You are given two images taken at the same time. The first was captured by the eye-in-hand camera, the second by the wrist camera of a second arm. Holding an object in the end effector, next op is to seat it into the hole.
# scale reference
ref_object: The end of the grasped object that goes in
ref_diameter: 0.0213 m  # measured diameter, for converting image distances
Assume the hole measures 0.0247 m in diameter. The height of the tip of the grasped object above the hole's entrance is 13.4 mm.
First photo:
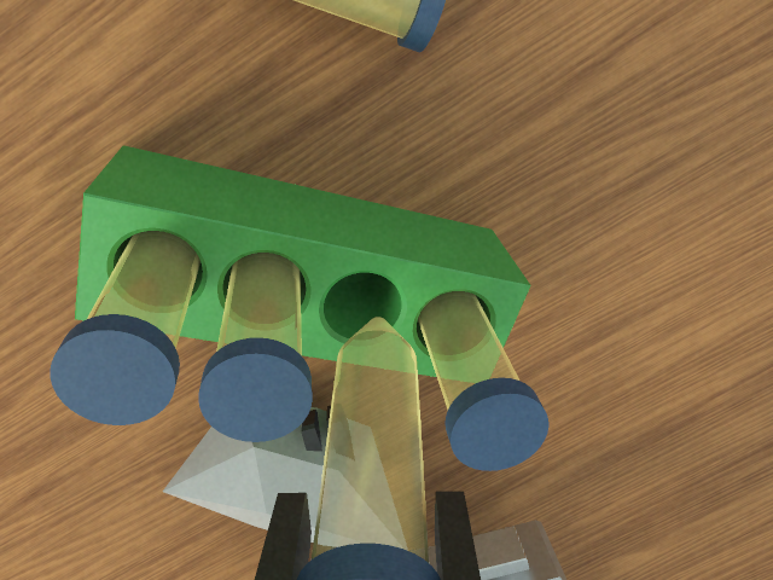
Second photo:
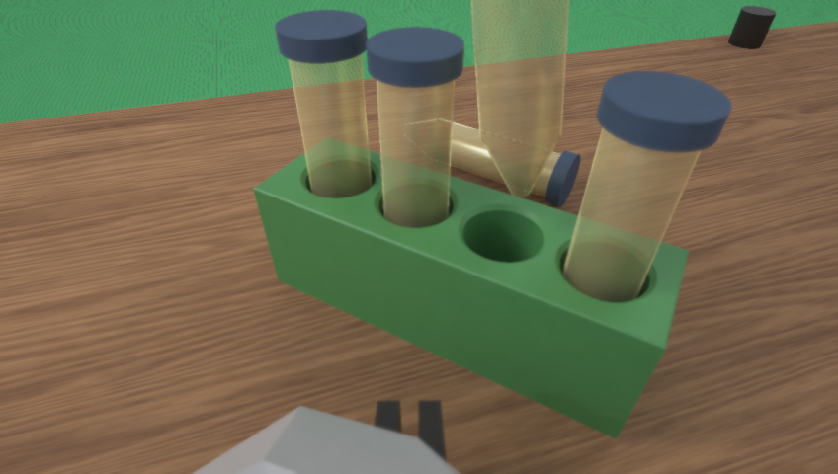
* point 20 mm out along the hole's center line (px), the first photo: (370, 345)
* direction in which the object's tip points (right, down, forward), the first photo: [0.01, -0.49, 0.87]
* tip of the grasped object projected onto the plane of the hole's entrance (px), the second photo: (514, 227)
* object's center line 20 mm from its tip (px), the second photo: (520, 129)
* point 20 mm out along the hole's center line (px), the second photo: (511, 176)

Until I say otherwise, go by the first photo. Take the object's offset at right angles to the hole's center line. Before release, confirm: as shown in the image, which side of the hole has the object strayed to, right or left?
Right

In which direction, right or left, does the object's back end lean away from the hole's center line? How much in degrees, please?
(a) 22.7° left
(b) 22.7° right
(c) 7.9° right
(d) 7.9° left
d
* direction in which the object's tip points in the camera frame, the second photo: [0.13, 0.76, 0.64]
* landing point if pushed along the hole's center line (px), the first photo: (373, 301)
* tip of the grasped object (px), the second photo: (520, 191)
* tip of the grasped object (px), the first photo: (378, 324)
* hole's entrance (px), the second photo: (503, 231)
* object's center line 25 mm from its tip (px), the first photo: (376, 377)

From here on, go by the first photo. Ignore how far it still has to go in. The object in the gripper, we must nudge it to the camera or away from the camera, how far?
Away from the camera, 2 mm.

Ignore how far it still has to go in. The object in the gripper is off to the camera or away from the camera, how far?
To the camera, 2 mm.
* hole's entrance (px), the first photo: (363, 309)
